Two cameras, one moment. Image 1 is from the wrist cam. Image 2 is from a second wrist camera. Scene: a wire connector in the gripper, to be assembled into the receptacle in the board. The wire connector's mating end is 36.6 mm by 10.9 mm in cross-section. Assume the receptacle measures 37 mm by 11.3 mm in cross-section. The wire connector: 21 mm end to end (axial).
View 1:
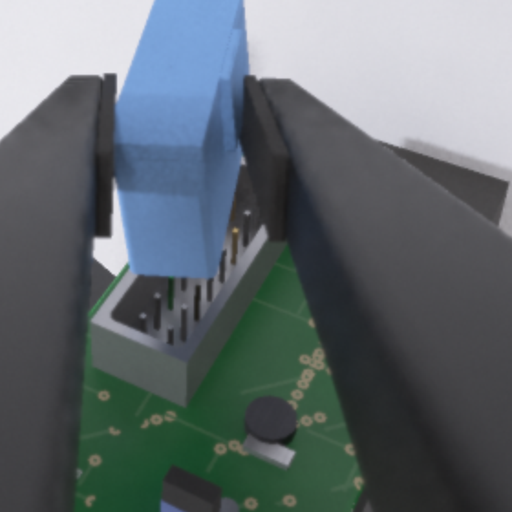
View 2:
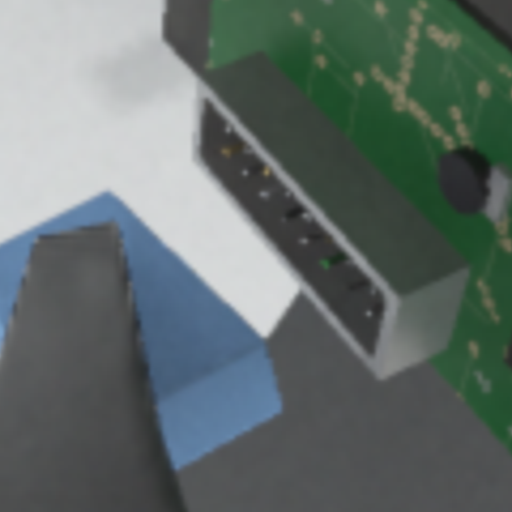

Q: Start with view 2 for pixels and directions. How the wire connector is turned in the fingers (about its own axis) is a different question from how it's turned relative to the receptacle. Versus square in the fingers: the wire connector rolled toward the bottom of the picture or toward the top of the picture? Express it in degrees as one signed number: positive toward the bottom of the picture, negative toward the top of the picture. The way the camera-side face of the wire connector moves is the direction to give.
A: 12

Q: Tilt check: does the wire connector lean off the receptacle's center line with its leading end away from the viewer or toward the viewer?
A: Toward

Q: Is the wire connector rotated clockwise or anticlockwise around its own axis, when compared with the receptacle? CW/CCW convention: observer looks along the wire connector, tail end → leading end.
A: Anticlockwise

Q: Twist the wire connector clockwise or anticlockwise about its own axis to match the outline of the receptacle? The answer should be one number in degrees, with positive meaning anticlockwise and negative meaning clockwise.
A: -17

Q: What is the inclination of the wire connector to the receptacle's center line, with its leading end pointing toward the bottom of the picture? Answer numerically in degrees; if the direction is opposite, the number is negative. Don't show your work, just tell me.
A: -4

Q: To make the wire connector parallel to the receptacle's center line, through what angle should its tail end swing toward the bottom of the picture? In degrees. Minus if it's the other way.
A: -4

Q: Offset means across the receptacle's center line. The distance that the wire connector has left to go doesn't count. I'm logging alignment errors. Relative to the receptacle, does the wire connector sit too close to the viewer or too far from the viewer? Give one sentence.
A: It sits too close to the viewer.

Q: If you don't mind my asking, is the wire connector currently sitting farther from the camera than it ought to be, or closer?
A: closer

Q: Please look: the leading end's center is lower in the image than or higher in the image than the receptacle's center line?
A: Lower

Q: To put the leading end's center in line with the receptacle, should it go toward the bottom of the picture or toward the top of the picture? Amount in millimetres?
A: 2.9 mm up

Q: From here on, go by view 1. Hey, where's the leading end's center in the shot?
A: (196, 182)

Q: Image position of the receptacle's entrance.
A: (204, 245)

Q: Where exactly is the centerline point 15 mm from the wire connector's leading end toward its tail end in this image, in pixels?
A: (185, 91)

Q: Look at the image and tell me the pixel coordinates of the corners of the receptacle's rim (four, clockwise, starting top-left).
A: (223, 157), (291, 181), (181, 349), (106, 317)

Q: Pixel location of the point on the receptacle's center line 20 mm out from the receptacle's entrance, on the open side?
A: (208, 140)

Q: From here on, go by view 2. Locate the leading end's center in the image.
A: (189, 291)

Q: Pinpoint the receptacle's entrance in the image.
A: (284, 221)

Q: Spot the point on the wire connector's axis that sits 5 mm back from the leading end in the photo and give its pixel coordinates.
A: (151, 311)

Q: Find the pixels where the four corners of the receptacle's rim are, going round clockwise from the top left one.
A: (203, 92), (388, 297), (373, 361), (198, 158)

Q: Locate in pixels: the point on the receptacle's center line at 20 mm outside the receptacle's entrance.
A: (137, 285)

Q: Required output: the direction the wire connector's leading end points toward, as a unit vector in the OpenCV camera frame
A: [0.88, -0.44, 0.19]

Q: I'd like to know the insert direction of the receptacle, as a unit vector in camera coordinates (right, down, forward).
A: [0.89, -0.36, 0.29]

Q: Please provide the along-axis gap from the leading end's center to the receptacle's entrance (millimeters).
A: 15.3

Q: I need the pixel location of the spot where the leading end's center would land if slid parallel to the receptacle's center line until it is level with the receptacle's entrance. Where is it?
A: (302, 241)

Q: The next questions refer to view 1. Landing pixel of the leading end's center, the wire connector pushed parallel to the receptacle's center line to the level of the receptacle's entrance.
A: (193, 262)
